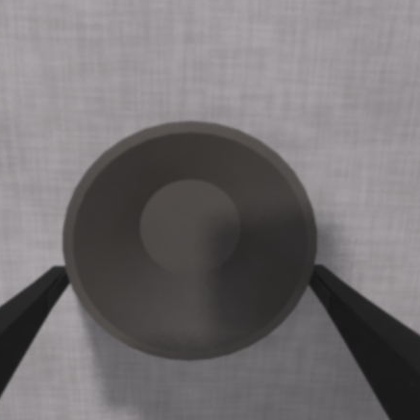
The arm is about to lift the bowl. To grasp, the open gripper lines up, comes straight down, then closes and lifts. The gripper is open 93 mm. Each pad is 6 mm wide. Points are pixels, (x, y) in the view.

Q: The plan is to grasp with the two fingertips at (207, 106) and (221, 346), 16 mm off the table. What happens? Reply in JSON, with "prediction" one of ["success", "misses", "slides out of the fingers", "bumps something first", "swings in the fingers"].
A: {"prediction": "success"}
